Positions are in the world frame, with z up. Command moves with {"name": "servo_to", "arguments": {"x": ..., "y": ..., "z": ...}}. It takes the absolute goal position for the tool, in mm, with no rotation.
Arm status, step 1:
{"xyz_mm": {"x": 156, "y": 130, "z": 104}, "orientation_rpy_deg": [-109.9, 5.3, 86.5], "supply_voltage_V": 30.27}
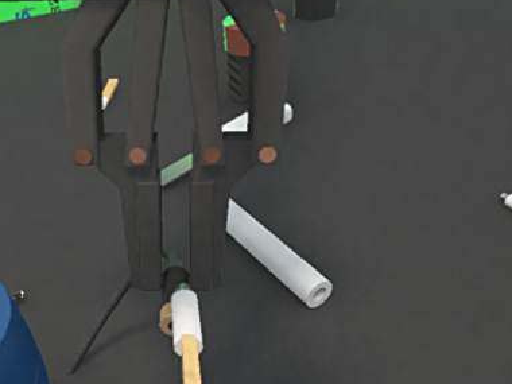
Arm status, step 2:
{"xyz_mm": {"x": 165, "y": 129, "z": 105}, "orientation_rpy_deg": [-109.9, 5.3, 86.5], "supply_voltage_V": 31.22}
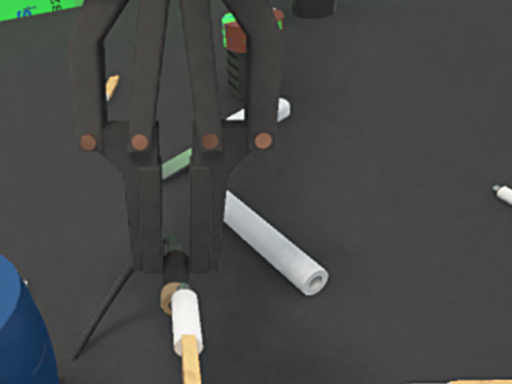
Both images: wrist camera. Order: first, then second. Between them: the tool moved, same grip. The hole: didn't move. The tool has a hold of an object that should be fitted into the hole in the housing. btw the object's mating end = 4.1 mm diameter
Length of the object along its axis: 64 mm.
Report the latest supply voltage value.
31.22 V
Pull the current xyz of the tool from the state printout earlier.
{"x": 165, "y": 129, "z": 105}
